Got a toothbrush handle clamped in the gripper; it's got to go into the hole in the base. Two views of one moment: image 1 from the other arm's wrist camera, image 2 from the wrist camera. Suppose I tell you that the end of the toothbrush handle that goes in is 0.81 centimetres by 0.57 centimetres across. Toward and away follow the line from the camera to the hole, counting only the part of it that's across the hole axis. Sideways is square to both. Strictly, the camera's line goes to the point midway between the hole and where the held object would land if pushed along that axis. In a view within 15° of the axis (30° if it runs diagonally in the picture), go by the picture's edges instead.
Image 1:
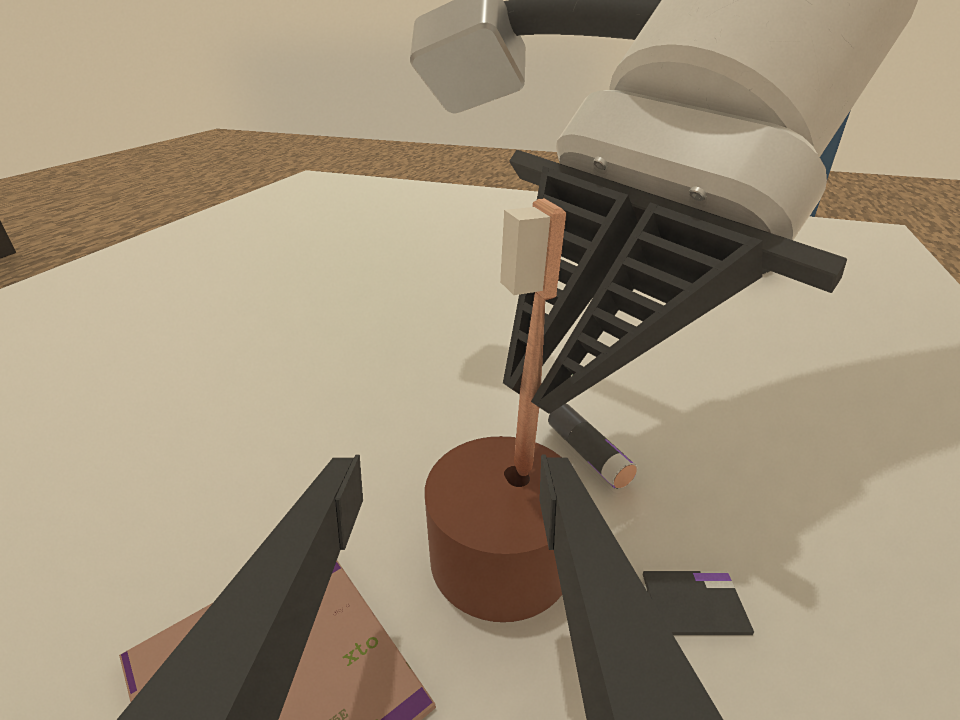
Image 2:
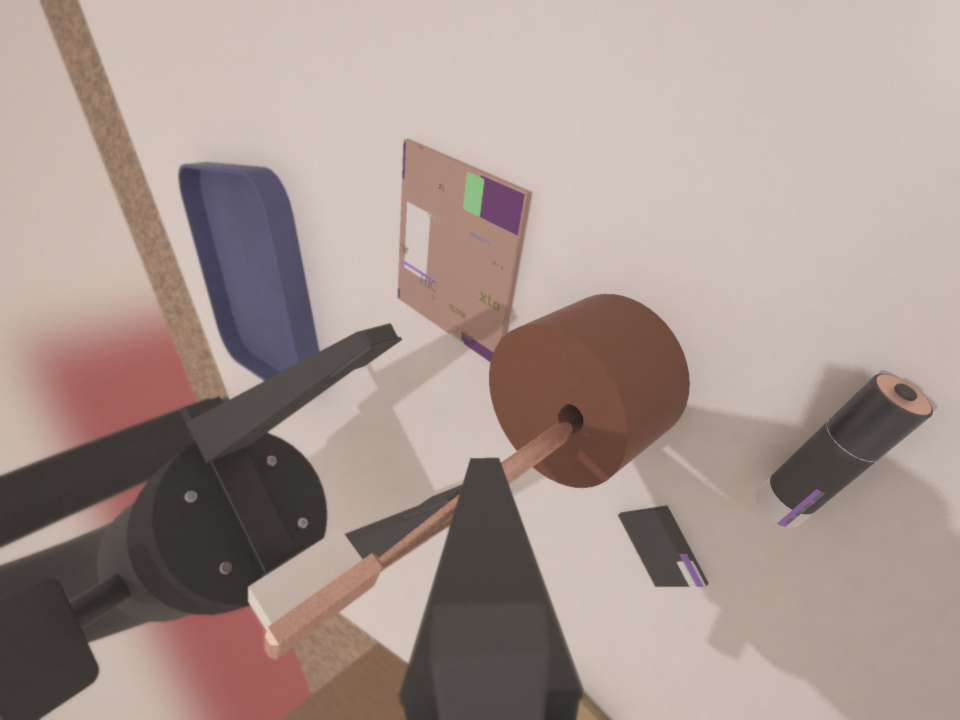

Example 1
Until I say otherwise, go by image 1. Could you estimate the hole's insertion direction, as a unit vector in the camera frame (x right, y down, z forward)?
[0.00, 0.84, 0.54]

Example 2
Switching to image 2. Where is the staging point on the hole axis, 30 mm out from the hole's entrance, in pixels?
(504, 462)

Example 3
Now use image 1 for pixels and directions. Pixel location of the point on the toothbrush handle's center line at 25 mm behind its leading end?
(527, 417)

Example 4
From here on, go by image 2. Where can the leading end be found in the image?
(567, 428)

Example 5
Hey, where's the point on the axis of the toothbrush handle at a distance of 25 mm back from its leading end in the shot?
(513, 467)

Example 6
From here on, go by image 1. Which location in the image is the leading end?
(522, 471)

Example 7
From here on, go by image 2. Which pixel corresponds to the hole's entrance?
(570, 419)

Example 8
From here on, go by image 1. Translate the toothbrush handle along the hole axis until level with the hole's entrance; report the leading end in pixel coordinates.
(522, 476)

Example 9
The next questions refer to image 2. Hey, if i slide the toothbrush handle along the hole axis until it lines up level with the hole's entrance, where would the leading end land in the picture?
(572, 424)

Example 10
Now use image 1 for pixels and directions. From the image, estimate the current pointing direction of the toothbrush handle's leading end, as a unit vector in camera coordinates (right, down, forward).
[-0.03, 0.84, 0.54]

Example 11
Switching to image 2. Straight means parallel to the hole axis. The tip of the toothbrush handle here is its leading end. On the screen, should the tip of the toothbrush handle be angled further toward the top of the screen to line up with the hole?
No

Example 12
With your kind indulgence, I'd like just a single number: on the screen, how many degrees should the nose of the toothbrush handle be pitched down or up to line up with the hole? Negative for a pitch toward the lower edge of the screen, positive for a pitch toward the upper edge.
-2°

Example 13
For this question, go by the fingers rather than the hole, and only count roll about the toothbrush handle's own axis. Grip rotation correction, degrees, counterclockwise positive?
+23°

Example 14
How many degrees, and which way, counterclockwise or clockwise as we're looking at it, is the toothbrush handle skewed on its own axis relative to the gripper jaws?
23 degrees clockwise

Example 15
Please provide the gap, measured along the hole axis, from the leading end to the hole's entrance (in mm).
2.8

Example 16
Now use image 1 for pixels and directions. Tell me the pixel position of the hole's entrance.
(516, 476)

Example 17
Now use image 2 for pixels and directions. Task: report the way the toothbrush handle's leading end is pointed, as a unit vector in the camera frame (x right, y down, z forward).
[0.69, -0.36, 0.63]

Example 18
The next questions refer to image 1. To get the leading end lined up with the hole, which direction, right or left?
left

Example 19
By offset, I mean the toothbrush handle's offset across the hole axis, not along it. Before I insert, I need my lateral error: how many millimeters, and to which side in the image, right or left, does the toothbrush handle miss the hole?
1.9 mm, right

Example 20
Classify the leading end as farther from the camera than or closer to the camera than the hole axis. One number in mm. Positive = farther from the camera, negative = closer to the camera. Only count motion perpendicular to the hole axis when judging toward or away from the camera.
-0.2
